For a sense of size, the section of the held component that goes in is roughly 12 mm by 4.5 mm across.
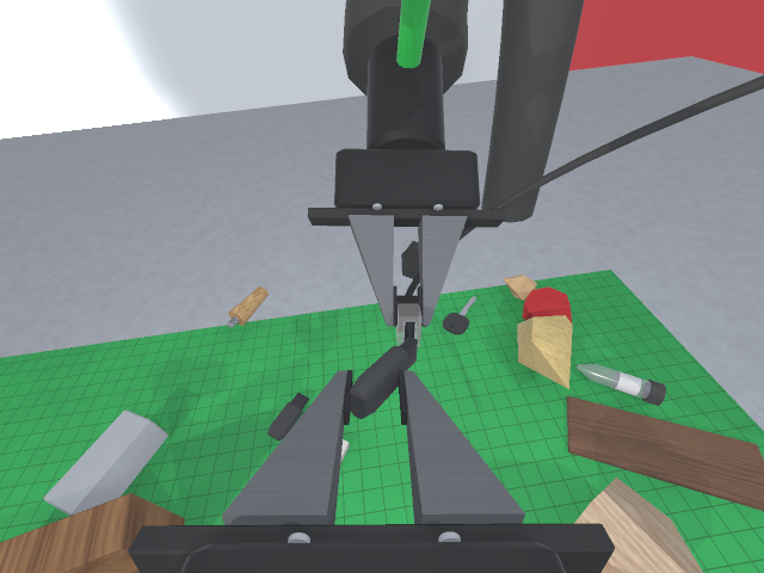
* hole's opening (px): [409, 332]
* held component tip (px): [413, 348]
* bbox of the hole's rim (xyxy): [404, 321, 415, 342]
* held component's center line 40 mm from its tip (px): [360, 400]
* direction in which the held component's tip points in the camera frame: [0.56, -0.35, 0.75]
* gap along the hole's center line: 17 mm
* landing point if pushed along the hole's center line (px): [409, 328]
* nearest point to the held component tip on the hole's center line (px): [412, 352]
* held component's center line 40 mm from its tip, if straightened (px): [423, 416]
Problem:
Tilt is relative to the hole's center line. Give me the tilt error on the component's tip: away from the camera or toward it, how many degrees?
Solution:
Away from the camera, 7°
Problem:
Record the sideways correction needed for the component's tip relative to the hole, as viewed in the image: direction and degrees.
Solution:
Left, 34°
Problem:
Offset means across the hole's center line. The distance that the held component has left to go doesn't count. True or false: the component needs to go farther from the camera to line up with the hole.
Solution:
True
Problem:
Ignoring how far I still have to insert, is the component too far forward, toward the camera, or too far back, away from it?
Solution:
It's too far forward.
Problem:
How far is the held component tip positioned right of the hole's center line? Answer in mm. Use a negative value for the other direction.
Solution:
0
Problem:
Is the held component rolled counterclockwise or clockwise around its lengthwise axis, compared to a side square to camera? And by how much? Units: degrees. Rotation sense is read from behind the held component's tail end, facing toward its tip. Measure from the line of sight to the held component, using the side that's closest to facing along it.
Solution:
counterclockwise, 32 degrees
